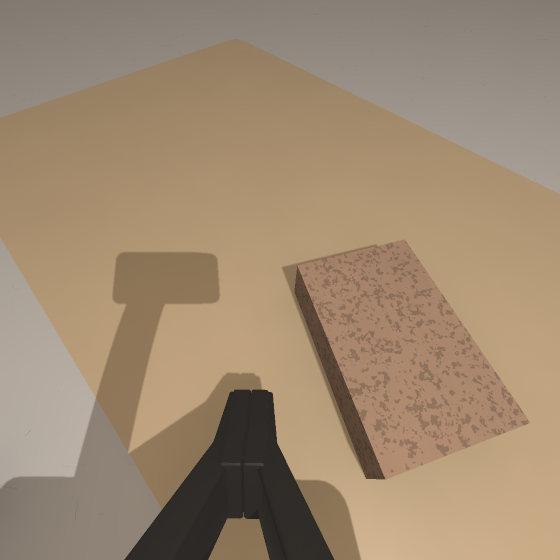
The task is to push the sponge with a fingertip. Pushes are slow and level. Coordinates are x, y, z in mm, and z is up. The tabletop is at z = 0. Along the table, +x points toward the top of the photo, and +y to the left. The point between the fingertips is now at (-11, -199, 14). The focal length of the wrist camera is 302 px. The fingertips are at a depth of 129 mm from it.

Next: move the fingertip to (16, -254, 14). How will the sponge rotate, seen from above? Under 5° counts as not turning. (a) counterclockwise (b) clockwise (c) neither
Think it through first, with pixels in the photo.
The push goes from (251, 413) to (369, 352).
In the photo, it goes mostly right.
The center of mass is at (387, 343).
The push's line passes through the center of mass.
Pushing right, through the center of mass, slides it with almost no turn.
Answer: c
